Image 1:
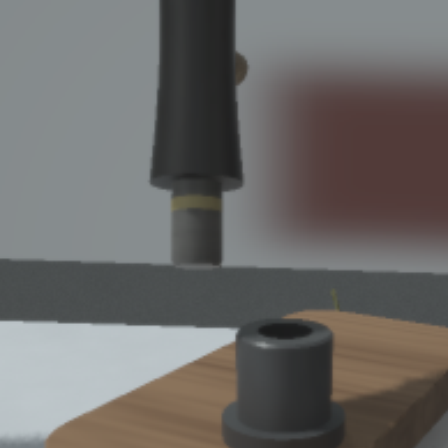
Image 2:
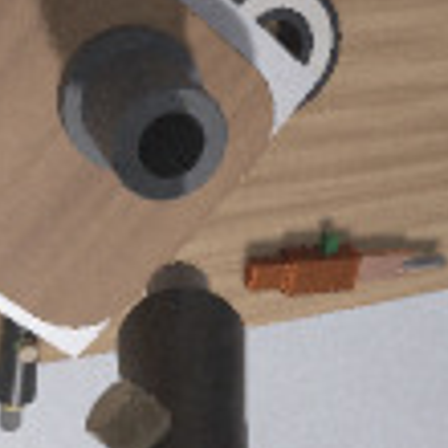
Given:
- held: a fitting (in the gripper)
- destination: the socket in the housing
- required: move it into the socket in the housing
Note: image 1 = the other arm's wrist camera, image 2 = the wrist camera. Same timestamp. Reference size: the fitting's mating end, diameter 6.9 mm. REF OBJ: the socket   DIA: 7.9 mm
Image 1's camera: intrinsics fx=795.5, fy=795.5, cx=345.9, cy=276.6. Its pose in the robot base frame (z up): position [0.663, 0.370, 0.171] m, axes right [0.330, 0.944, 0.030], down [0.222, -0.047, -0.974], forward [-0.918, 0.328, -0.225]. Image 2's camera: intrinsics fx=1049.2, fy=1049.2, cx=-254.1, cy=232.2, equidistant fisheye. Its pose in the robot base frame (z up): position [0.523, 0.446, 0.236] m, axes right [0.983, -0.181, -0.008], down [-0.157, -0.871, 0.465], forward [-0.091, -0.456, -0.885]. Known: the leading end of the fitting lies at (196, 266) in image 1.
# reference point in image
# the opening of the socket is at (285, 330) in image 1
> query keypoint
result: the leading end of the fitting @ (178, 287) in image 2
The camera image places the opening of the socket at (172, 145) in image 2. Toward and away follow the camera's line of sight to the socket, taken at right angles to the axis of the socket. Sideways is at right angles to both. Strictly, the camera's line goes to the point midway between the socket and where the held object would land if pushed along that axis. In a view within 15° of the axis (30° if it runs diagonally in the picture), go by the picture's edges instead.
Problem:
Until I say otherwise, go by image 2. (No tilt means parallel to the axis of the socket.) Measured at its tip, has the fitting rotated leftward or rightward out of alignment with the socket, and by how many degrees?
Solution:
Rightward, 13°

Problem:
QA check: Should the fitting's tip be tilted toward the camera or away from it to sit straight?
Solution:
The tip should be tilted 13° toward the camera.

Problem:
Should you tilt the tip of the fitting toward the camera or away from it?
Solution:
toward

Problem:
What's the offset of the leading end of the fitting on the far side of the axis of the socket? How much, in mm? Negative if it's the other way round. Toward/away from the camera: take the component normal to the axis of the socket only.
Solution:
8.5

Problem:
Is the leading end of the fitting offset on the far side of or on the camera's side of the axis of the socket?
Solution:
Far side

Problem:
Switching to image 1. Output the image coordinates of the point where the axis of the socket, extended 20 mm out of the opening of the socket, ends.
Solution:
(286, 188)

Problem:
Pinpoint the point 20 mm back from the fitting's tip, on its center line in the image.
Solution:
(197, 122)

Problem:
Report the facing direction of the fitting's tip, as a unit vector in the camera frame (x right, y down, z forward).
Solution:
[0.01, 1.00, -0.09]

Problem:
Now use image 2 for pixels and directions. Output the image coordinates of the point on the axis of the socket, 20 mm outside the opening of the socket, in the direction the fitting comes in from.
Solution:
(246, 232)

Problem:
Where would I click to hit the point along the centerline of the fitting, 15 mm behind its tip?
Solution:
(182, 365)

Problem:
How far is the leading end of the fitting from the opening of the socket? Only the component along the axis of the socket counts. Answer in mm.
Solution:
9.2 mm

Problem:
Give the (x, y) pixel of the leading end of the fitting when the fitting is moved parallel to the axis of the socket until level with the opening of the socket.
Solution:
(150, 245)

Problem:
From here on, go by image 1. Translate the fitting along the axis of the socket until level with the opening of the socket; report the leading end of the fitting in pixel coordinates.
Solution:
(197, 331)
